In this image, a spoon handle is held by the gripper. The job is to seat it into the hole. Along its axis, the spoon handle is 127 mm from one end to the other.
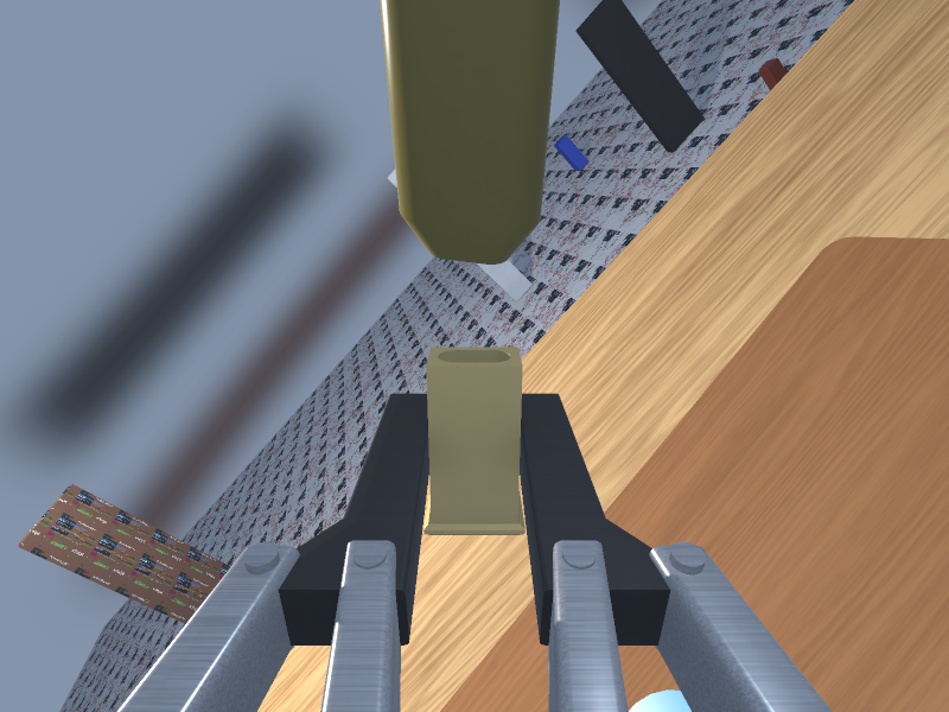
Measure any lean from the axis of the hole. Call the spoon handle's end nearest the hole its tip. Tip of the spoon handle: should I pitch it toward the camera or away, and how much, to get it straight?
Toward, 22°
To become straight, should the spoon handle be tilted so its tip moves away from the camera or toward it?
It should be tilted so its tip moves toward the camera.
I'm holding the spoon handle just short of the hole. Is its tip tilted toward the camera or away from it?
Away from the camera.
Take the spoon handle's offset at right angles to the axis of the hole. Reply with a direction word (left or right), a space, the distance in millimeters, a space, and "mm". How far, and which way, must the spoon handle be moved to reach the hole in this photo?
right 0.6 mm
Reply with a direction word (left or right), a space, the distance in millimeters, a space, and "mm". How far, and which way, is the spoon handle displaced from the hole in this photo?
left 0.6 mm
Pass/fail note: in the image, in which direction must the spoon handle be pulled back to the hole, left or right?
Right
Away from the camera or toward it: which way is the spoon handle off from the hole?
toward
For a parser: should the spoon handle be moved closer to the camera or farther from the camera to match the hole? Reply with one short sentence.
It should be moved farther from the camera.
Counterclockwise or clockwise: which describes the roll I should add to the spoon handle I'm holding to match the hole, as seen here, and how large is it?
Counterclockwise, 13°.
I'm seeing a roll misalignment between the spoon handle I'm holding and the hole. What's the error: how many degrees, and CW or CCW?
13° CW
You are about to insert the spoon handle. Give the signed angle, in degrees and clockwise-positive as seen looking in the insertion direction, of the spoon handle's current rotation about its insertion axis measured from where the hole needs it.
+13°
